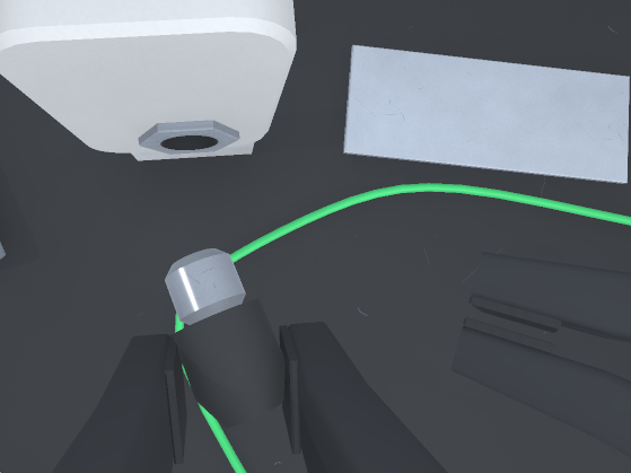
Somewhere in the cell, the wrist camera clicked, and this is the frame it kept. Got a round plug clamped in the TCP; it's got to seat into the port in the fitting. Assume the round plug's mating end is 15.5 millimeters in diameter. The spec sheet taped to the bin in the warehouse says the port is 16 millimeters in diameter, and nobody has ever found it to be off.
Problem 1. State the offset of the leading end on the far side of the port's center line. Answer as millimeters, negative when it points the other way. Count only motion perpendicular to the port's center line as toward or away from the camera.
-21.1
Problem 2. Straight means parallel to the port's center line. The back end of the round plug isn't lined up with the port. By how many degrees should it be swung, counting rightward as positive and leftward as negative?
-17°
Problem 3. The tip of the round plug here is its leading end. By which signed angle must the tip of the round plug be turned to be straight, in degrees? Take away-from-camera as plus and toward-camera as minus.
-12°
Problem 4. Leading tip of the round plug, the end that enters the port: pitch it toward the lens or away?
Toward the lens
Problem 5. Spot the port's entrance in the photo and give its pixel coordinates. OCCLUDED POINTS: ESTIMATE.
(189, 143)
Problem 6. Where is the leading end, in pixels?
(194, 258)
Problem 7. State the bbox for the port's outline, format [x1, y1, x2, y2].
[160, 135, 218, 150]
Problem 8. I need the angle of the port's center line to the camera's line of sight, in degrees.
75
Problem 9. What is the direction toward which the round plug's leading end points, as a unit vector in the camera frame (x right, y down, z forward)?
[-0.38, -0.89, 0.25]
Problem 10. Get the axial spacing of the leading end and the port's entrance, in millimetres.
32.0
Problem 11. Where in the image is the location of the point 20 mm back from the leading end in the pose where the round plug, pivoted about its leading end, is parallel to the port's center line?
(199, 348)
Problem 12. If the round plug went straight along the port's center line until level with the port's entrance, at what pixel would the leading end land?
(185, 119)
